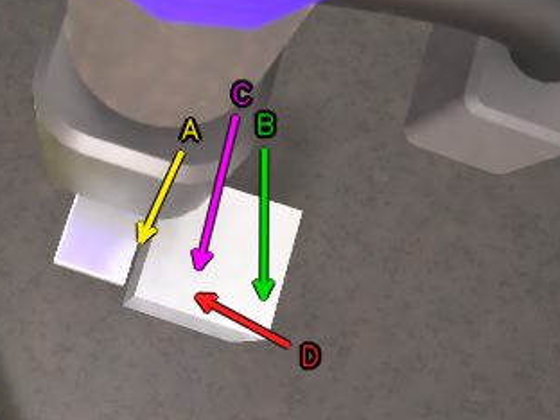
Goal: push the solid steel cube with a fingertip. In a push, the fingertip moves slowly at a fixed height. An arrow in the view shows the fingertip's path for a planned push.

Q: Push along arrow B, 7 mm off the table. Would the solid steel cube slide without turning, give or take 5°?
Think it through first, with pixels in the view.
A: The push goes from (264, 150) to (263, 296).
In the view, it goes mostly down.
The center of mass is at (204, 262). Projected to the push's height, it's at (196, 267).
The push's line passes right of the center of mass.
Pushing down, right of the center of mass, turns it clockwise.
Answer: No
